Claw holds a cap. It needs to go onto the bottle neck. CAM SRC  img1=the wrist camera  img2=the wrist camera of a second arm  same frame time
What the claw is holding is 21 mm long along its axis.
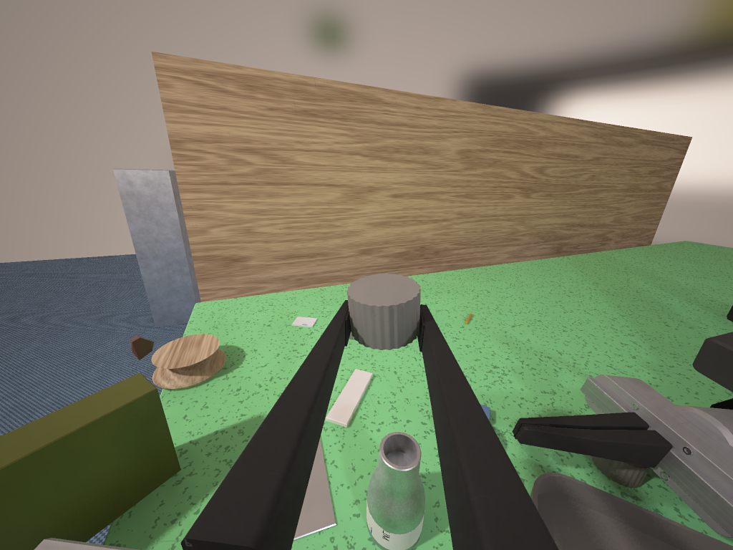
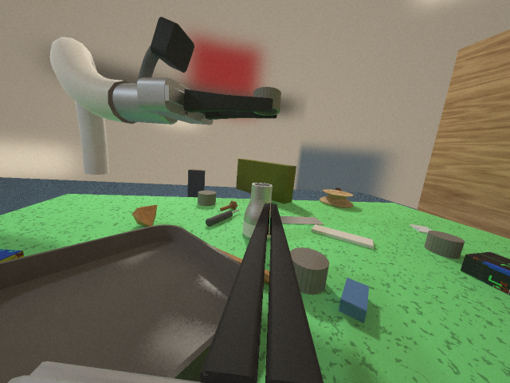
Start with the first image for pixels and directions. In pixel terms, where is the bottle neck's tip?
[400, 449]
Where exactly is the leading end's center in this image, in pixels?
[385, 328]
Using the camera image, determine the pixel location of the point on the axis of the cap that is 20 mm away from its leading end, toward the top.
[383, 289]
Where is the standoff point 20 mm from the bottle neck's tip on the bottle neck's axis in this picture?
[402, 423]
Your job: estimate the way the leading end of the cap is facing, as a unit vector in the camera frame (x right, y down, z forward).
[0.06, 0.92, 0.40]
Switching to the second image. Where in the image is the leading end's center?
[266, 111]
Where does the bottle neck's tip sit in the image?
[262, 184]
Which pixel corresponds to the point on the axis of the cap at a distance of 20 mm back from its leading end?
[267, 93]
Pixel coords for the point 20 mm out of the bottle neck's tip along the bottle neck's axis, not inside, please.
[263, 167]
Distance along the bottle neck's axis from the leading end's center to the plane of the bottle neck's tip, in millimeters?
83 mm
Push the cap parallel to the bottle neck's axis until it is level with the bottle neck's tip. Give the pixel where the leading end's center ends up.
[259, 182]
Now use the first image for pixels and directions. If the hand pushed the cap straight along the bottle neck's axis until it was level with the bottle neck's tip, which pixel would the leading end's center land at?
[378, 457]
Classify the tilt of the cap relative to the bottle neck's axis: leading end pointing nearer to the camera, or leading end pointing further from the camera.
Further
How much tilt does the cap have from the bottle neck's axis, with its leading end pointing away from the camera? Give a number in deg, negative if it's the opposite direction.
+4
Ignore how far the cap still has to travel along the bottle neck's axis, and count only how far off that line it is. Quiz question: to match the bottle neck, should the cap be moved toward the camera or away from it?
Away from it
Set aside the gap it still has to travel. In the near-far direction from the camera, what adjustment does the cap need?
Move it farther from the camera.
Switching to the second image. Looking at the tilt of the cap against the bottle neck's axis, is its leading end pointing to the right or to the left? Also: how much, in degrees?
Right, 3°
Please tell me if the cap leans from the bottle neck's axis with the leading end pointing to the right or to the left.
Right
